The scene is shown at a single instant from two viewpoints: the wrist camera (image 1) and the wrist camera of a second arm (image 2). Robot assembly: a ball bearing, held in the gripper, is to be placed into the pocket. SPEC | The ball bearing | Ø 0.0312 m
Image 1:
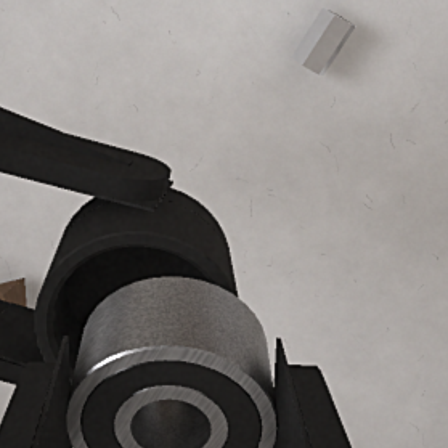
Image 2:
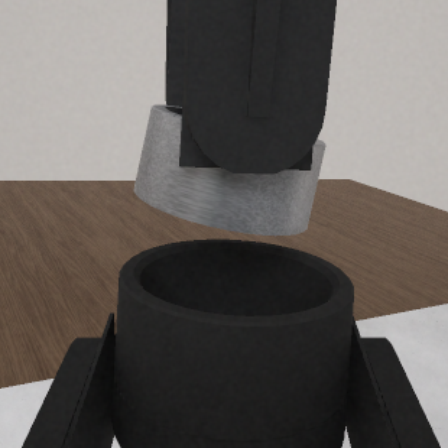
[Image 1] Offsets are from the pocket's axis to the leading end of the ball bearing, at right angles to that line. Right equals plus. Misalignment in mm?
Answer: 7 mm
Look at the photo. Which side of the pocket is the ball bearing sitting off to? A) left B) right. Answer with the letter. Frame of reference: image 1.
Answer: B
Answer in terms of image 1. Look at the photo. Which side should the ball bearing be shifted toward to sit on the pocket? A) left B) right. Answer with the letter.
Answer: A
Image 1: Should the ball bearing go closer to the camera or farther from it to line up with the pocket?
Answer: Farther
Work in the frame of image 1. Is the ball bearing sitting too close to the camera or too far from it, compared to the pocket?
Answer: Too close
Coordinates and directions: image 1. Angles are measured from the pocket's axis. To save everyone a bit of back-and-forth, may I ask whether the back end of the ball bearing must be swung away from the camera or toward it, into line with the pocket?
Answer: Toward
